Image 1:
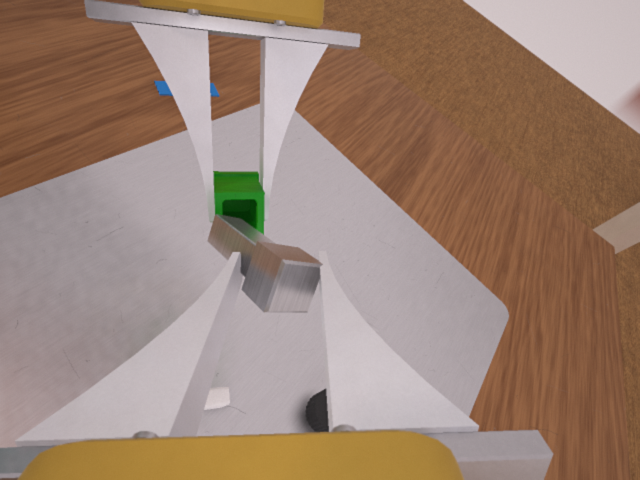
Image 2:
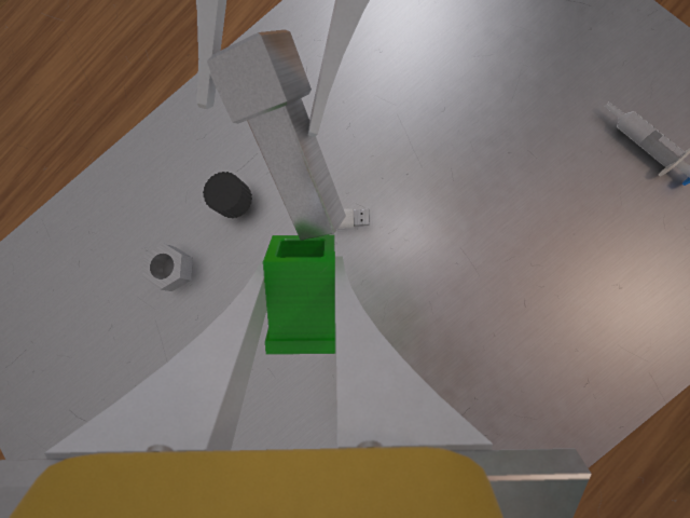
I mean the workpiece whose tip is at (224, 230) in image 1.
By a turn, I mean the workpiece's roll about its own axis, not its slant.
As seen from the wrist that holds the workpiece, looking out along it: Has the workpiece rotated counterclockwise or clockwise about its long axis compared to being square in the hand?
clockwise
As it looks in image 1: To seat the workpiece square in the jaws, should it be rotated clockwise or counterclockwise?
counterclockwise
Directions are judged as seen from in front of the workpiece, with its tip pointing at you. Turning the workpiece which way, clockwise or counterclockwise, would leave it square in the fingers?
clockwise
